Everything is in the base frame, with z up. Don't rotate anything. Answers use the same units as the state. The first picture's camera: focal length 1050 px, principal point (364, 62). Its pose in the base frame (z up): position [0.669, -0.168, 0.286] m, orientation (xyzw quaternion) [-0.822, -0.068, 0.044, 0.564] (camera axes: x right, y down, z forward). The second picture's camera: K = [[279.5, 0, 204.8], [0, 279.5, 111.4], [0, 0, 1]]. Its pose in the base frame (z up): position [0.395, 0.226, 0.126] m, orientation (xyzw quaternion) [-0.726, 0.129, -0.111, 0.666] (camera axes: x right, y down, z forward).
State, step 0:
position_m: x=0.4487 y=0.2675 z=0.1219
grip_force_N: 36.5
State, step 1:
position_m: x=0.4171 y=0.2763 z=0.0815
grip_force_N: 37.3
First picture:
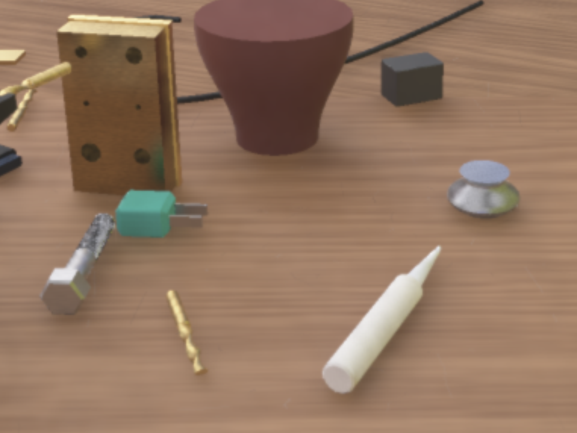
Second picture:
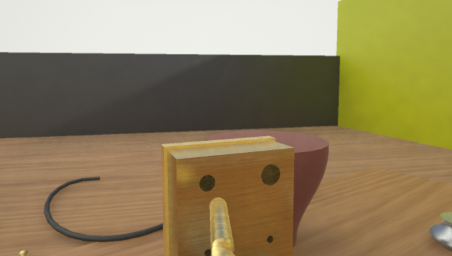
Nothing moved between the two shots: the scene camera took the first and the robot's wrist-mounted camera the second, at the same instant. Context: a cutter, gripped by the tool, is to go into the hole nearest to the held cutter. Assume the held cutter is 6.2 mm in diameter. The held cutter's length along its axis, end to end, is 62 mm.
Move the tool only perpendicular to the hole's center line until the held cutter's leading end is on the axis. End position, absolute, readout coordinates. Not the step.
x=0.4183 y=0.2763 z=0.0847

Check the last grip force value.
37.3 N

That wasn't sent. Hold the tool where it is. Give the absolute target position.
x=0.4171 y=0.2763 z=0.0815
